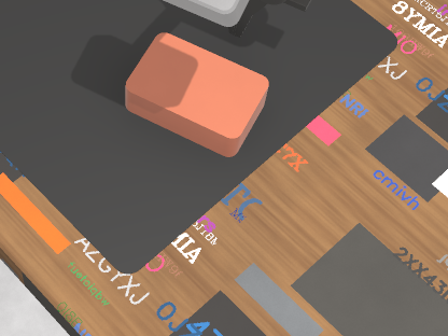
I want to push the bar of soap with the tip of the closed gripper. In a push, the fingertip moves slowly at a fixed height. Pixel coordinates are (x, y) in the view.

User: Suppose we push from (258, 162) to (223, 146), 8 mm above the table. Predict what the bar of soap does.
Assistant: It slides, and turns clockwise by about 10° (seen from above).
